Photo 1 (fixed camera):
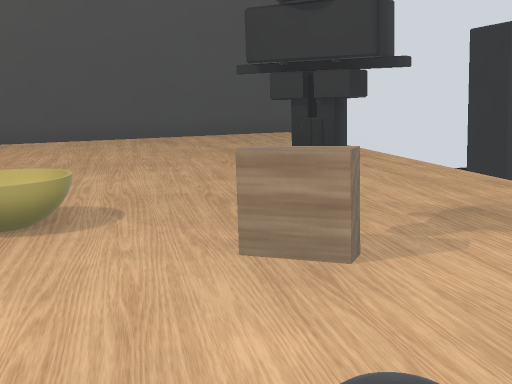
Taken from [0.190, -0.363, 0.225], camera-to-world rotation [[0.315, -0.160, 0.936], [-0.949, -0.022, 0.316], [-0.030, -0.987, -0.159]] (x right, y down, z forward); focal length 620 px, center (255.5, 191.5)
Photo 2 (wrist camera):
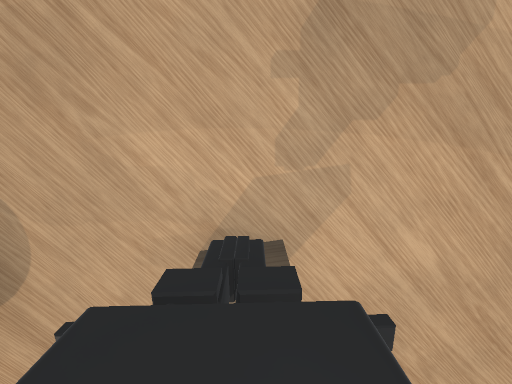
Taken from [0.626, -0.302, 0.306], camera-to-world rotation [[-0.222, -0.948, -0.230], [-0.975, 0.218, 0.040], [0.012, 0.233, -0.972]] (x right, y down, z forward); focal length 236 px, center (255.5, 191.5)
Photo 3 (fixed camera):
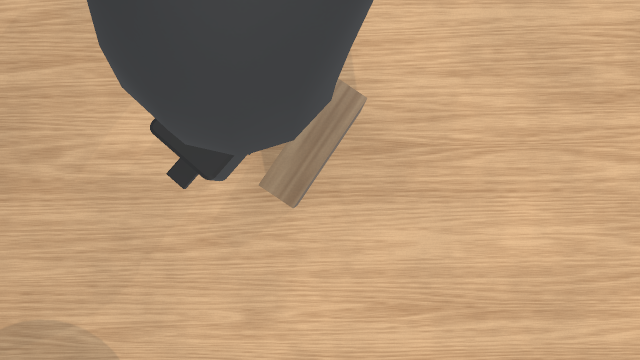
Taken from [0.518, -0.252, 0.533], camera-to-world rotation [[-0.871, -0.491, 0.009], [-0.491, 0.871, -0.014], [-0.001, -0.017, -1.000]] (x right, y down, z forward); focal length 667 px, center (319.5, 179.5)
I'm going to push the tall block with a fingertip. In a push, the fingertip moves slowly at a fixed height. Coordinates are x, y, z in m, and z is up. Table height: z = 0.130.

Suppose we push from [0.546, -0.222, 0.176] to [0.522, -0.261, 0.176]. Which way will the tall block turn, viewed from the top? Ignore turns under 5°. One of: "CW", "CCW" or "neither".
CCW
